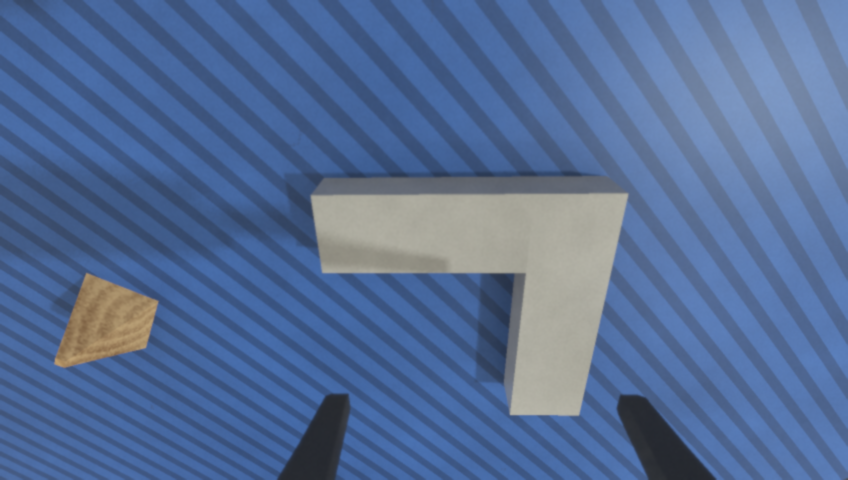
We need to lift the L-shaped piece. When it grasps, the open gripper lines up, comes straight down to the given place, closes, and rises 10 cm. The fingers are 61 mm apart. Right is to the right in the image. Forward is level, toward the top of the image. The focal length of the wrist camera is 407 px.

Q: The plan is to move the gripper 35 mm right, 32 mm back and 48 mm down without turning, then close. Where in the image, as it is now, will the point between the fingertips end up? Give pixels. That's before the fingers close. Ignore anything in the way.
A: (560, 358)

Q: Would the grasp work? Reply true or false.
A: false

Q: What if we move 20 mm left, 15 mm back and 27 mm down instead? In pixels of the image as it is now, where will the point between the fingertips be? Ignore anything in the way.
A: (403, 363)

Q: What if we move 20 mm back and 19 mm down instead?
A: (471, 395)
